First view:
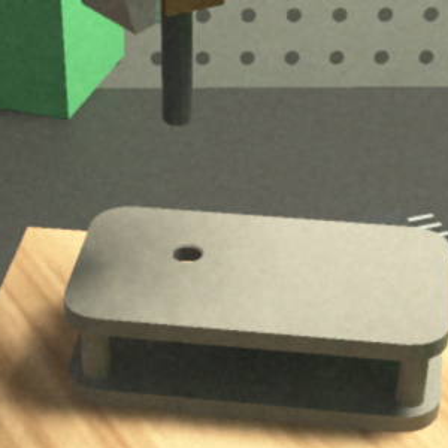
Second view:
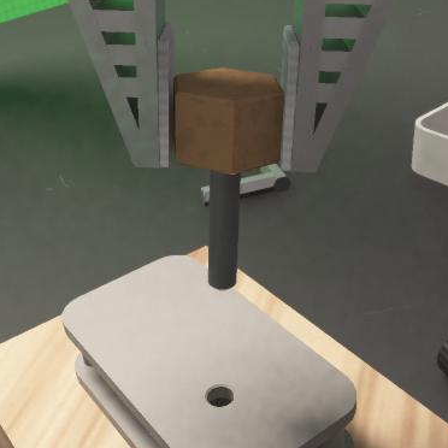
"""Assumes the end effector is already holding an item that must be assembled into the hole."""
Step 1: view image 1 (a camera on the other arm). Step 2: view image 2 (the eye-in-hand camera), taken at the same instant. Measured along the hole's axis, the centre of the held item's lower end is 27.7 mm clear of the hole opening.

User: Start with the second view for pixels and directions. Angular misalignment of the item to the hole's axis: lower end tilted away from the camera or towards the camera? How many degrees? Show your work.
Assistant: Lower end at [222, 285]
30 mm back along its center line: [226, 126]
If it were straight, that would be at [208, 134]
The difference has a component of 7.8 px away from the camera
At about 2.76 px/mm, that's 7.8 / 2.76 = 2.8 mm
Its rear end leans asin(2.8 / 30) = 5° that way, so its lower end points towards the camera
Answer: 5° towards

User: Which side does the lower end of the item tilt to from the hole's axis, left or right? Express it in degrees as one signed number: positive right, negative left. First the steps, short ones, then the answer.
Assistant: Lower end at [222, 285]
30 mm back along its center line: [226, 126]
If it were straight, that would be at [208, 134]
The difference has a component of 19.6 px right
At about 6.34 px/mm, that's 19.6 / 6.34 = 3.1 mm
Its rear end leans asin(3.1 / 30) = 6° that way, so its lower end points left
Answer: -6

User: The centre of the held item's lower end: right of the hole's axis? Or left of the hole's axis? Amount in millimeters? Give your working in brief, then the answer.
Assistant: Lower end at [222, 285], hole at [220, 395]
Gap along the axis ≈ 27.7 mm
Pushed straight in, it lands at [232, 393]
Its miss has a component of 12.1 px right
Scale that way ≈ 4.97 px/mm
Offset = 12.1 / 4.97 = 2.4 mm
Answer: 2.4 mm right
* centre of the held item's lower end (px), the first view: [177, 121]
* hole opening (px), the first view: [187, 252]
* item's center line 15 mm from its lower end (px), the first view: [176, 44]
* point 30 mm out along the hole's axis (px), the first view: [186, 103]
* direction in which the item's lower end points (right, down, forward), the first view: [0.01, 0.67, 0.74]
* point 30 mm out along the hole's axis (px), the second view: [207, 277]
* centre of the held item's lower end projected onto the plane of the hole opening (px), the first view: [178, 258]

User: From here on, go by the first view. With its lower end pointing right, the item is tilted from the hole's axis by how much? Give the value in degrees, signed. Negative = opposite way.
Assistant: 0
